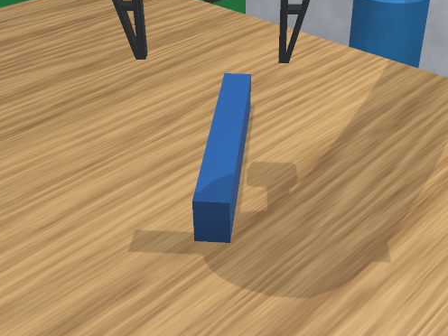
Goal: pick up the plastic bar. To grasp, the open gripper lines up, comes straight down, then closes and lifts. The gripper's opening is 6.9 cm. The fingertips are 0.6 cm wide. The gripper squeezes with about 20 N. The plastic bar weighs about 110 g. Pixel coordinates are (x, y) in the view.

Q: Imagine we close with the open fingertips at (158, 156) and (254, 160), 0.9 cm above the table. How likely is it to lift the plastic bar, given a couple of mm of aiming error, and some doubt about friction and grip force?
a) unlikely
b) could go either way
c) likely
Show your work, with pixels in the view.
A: Way in: clear.
The fingers overlap it by 2.2 cm from their tips.
Width at the pads: 2.2 cm
Once gripped, the pads press on it head-on.
Weight: about 110 g
Center of mass: (226, 145), 0.9 cm horizontally from the middle of where it's gripped
The pads can hold that.
Answer: c
